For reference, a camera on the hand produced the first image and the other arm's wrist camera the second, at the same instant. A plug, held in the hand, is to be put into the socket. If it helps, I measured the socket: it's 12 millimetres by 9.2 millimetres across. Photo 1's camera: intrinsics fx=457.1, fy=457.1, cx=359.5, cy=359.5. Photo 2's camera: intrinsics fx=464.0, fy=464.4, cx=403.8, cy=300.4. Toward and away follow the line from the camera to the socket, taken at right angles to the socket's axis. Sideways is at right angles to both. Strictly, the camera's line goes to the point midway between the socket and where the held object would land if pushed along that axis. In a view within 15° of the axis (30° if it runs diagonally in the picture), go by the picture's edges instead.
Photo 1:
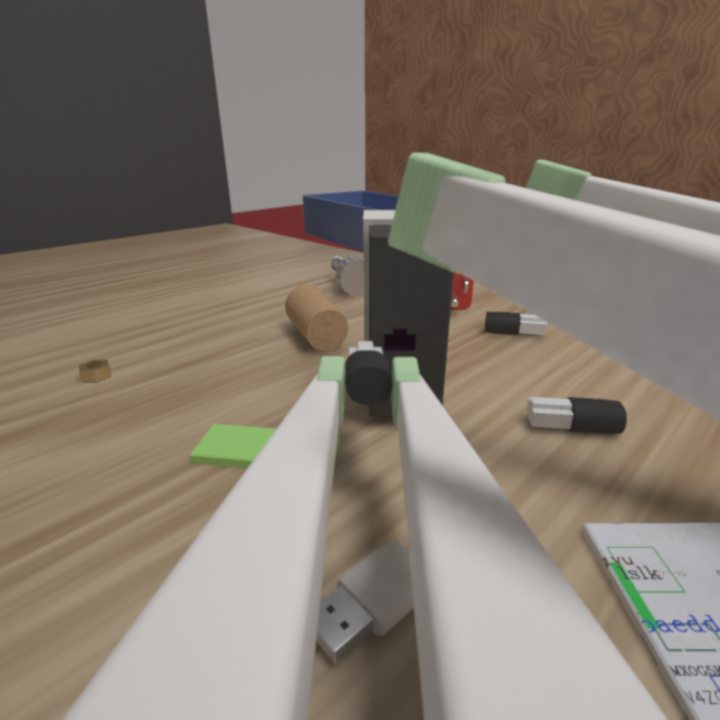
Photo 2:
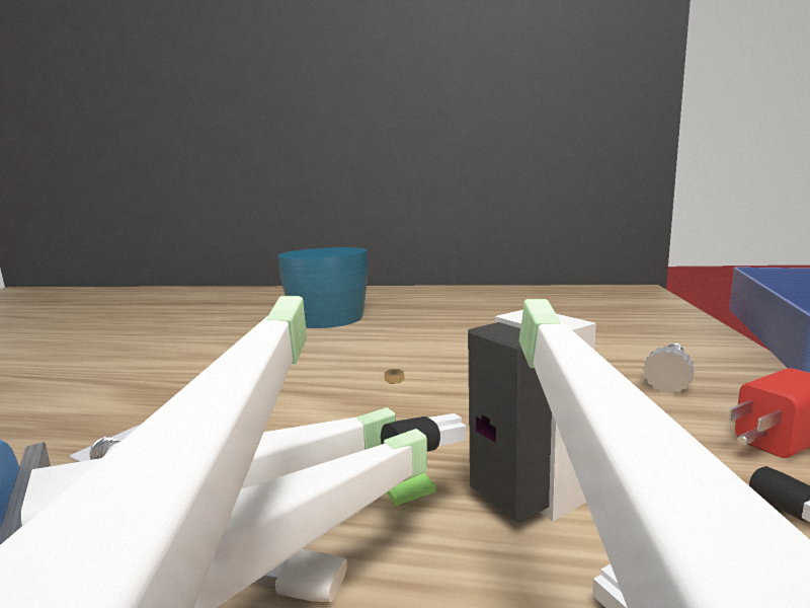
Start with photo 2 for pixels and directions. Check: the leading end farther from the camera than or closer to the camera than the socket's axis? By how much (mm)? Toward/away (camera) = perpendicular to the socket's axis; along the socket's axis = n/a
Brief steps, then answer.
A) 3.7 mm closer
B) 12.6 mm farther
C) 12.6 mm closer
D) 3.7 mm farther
Photo 2: leading end at (456, 427), socket at (485, 429)
Photo 1: leading end at (365, 355), socket at (399, 342)
Let g be the gap along the axis, d the offset away from photo 2's camera, and s the offset downward in photo 2
s ≈ -4.8 mm
In photo 2 it looks 11.3 mm out along the axis: 0.81 g + 0.59 d + 0.01 s = 11.3
In photo 1 it looks -13.4 mm across the axis (right is positive): -0.9 d + 0.43 s = -13.4
Solving: g = 4.8 mm, d = 12.6 mm
=> B

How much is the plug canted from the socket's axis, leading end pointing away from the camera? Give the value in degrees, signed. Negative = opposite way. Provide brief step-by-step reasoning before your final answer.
If it were straight, the plug would be seen about 57° from end-on
It's seen about 49° from end-on
Its back end leans 57 - 49 = 8° closer to the camera, so its leading end points farther from the camera
=> +8

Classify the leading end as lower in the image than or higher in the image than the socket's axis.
higher

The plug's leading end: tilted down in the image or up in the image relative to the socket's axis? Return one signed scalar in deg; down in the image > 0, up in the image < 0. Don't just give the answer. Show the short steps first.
Leading end at (456, 427)
10 mm back along its center line: (438, 431)
If it were straight, that would be at (438, 434)
The difference has a component of 3.0 px up in the image
At about 2.49 px/mm, that's 3.0 / 2.49 = 1.2 mm
Its back end leans asin(1.2 / 10) = 7° that way, so its leading end points down in the image
=> +7
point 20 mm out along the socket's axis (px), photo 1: (403, 366)
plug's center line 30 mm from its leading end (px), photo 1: (368, 381)
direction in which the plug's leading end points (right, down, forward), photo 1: [-0.03, -0.27, 0.96]
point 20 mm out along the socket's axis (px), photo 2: (446, 444)
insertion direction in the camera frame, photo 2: [0.84, -0.15, 0.51]
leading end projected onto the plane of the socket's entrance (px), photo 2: (465, 424)
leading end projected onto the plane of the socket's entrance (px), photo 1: (365, 350)
